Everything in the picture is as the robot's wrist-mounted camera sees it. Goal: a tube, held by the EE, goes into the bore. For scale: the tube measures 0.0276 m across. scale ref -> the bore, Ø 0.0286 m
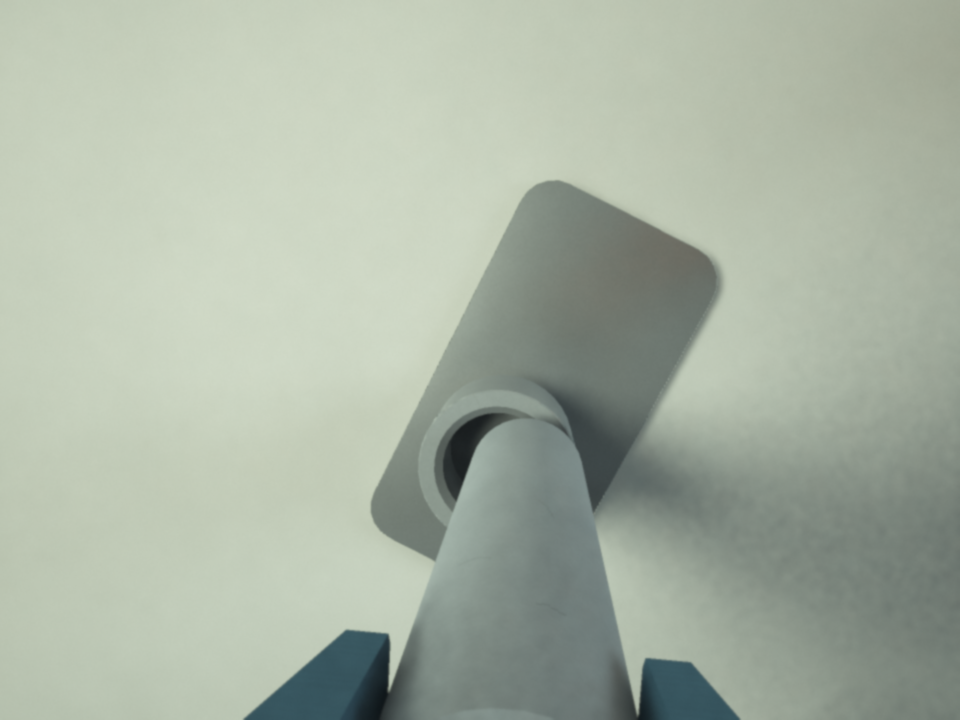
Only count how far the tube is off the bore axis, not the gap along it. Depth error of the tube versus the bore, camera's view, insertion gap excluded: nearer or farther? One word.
nearer
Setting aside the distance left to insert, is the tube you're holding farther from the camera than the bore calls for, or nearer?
Nearer
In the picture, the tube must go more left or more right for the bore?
More left
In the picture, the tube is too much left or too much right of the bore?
Too much right
